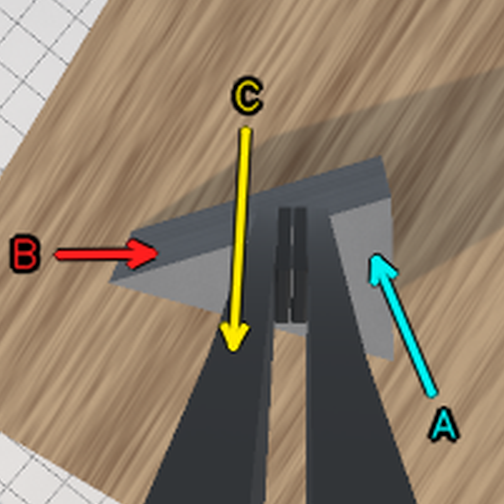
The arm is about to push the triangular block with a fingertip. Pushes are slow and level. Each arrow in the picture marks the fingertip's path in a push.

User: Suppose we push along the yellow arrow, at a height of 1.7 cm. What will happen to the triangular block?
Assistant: It slides, and turns counterclockwise by about 50° (seen from above).
